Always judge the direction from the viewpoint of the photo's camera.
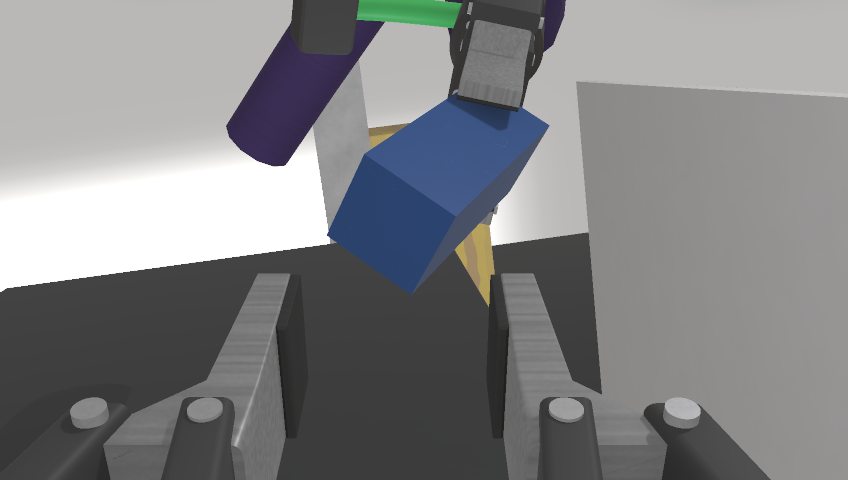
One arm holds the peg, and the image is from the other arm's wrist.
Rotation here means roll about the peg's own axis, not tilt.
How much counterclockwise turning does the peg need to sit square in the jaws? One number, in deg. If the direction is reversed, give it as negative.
16

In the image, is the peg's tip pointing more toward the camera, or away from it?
Toward

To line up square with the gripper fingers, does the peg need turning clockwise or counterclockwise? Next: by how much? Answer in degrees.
16° counterclockwise
